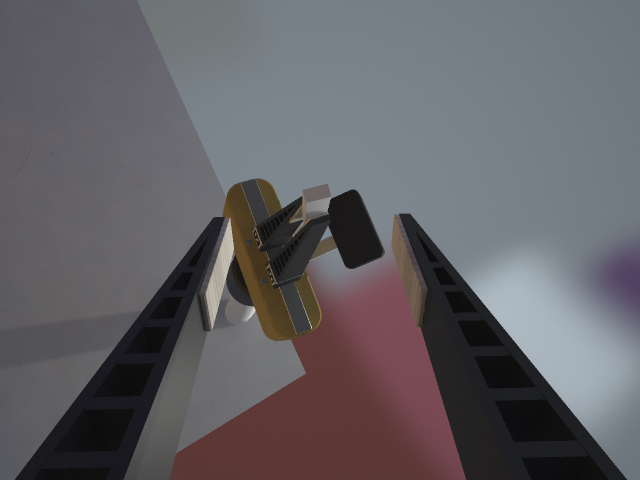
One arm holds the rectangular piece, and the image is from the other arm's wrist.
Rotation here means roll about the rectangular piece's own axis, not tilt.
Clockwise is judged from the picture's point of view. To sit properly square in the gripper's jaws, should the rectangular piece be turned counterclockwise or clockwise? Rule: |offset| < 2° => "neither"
Counterclockwise
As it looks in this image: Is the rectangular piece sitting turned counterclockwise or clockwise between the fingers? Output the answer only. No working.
Clockwise
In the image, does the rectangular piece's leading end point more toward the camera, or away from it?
Toward
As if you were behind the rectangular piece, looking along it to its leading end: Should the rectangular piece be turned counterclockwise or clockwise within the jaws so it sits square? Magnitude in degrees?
6° clockwise
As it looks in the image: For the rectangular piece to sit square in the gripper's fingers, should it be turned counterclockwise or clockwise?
Counterclockwise
